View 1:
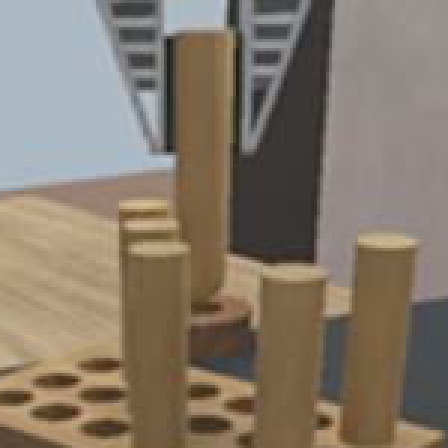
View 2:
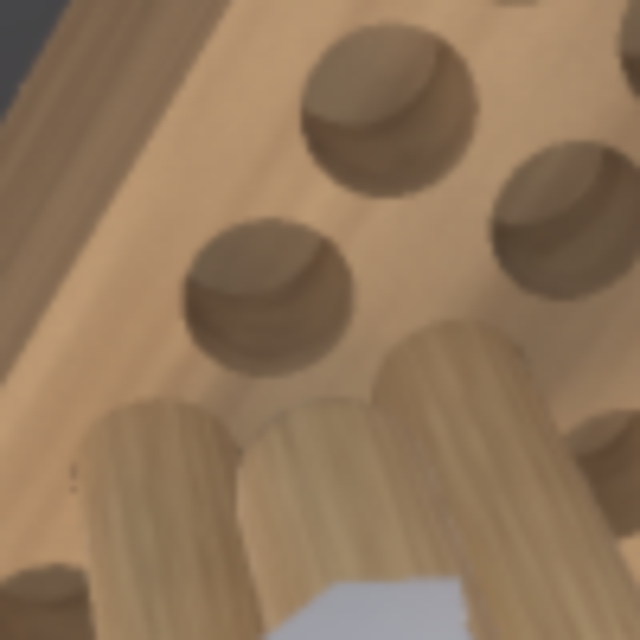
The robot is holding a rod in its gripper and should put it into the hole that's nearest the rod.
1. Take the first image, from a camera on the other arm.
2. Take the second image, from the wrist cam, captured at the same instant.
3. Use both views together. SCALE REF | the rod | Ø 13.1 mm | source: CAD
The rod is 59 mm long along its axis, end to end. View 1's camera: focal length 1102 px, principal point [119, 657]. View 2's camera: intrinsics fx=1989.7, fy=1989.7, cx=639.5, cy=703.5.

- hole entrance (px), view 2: [269, 299]
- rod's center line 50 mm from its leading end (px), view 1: [203, 75]
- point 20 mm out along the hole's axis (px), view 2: [310, 428]
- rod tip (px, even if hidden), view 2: [320, 447]
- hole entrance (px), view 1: [195, 391]
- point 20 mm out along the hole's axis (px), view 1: [197, 314]
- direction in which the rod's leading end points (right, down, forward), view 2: [-0.28, -0.60, 0.75]

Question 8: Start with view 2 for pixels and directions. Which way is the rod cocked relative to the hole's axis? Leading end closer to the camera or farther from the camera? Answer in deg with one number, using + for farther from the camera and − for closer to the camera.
0.0
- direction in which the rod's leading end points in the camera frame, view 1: [0.02, 0.84, 0.54]
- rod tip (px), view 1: [200, 299]
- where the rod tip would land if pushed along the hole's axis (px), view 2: [269, 291]
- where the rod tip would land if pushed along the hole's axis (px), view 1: [198, 391]
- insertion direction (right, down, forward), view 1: [0.02, 0.84, 0.54]
